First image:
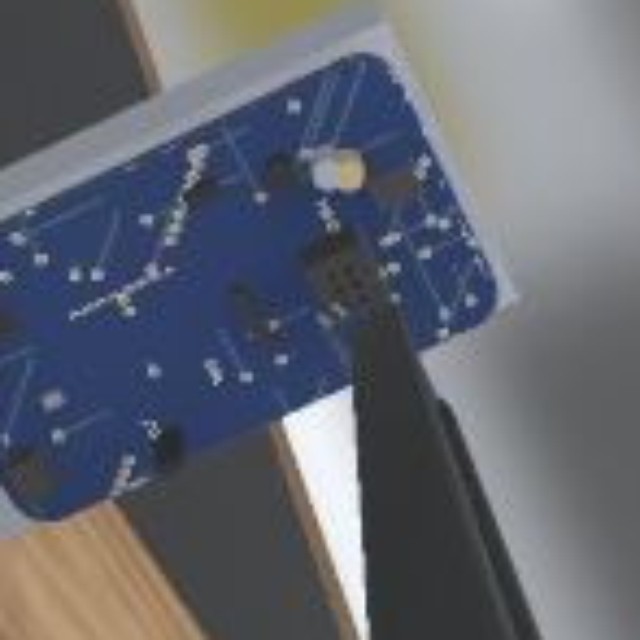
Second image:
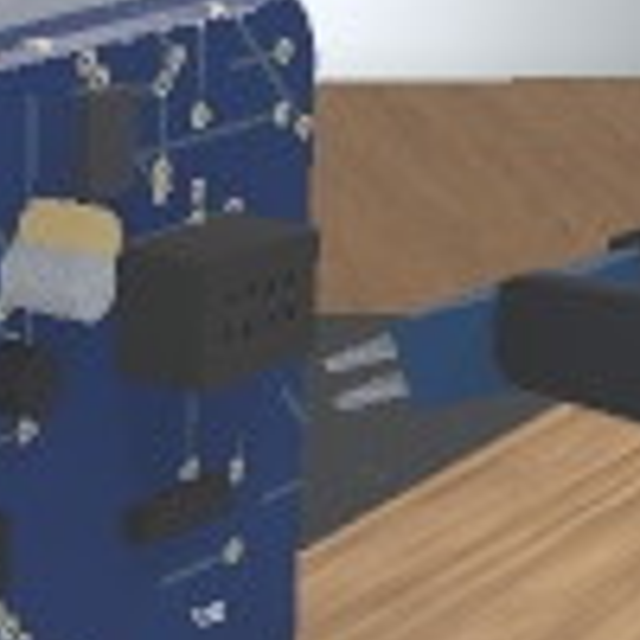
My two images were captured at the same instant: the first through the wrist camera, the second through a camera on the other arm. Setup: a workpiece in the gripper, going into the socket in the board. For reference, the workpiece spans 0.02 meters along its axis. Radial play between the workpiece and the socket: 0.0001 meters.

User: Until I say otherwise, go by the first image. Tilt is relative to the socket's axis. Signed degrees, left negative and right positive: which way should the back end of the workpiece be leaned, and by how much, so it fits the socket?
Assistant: -23°

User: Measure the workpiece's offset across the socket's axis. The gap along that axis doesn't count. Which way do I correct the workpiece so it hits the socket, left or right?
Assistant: right

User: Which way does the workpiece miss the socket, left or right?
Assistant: left
